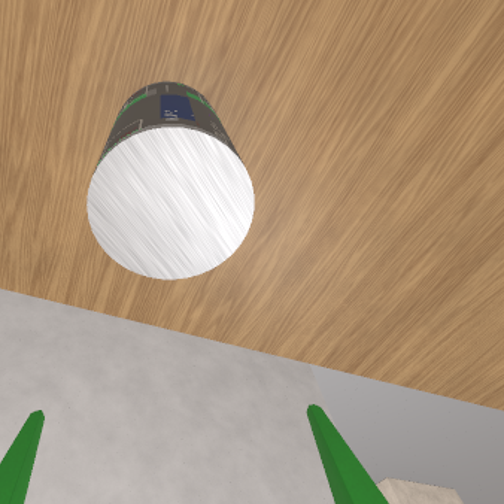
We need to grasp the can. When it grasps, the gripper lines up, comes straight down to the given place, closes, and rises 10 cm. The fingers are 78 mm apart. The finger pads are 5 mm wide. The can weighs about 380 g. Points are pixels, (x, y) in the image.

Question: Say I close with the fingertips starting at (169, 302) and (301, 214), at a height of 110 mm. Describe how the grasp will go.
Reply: The fingers miss it, and close on air.
